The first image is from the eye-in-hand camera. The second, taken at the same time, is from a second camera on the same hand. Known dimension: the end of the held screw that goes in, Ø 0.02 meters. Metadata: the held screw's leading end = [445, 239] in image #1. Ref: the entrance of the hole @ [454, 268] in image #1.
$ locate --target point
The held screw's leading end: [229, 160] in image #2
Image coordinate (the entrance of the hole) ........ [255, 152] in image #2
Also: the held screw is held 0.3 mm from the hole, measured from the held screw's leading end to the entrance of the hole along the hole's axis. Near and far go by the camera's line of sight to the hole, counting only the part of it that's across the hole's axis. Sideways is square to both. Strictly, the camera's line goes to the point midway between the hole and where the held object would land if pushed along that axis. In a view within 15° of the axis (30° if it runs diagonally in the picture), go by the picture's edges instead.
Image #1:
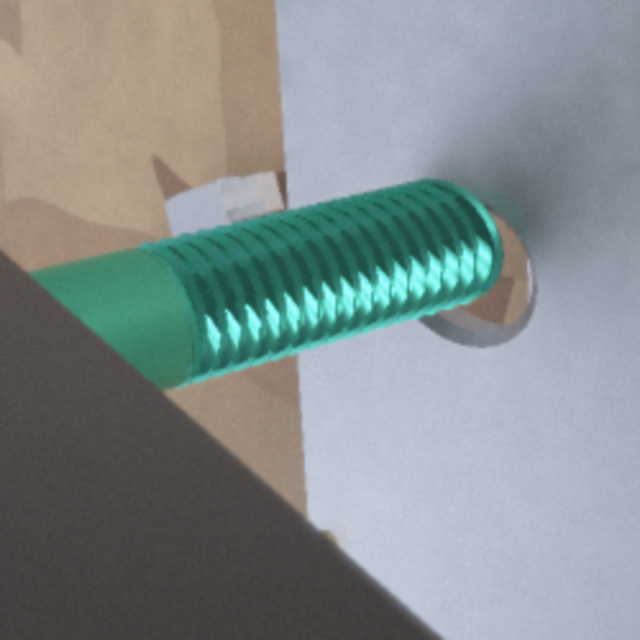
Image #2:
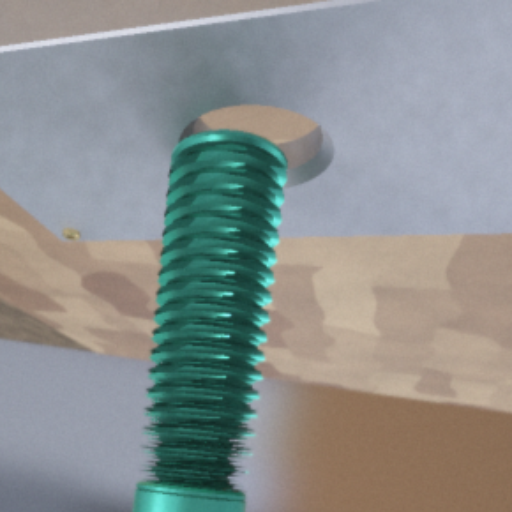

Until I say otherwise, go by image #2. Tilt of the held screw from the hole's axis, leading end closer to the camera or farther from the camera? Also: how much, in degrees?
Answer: 1° closer
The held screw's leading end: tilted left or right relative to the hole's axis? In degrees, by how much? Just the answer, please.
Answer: 0°
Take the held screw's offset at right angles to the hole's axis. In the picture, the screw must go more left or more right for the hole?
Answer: More right
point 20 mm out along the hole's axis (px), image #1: [357, 295]
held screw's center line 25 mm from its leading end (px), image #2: [211, 315]
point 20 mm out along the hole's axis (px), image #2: [239, 280]
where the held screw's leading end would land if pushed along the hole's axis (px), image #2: [229, 158]
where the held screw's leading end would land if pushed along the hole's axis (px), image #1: [446, 238]
